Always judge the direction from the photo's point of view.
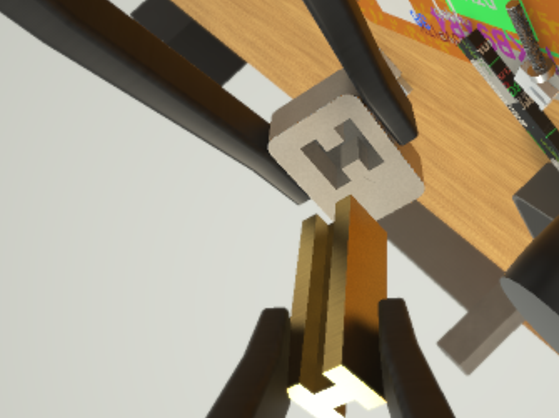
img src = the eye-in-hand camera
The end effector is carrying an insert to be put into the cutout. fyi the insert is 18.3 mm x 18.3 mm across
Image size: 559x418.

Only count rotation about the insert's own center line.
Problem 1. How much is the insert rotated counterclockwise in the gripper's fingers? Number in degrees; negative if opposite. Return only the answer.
31.4
